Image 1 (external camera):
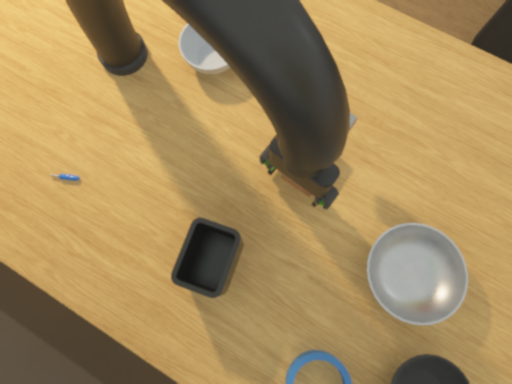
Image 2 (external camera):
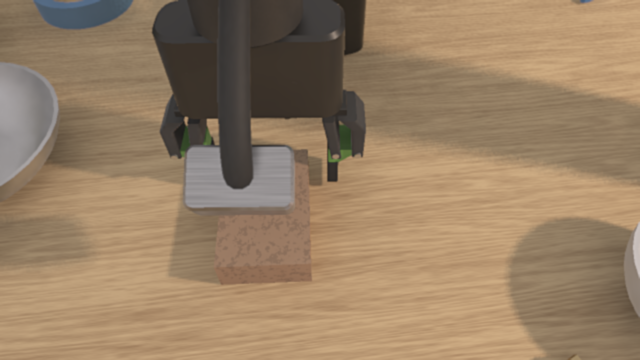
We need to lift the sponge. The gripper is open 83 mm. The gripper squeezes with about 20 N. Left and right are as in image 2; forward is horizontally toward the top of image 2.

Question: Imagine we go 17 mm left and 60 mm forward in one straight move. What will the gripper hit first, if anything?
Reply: Nothing
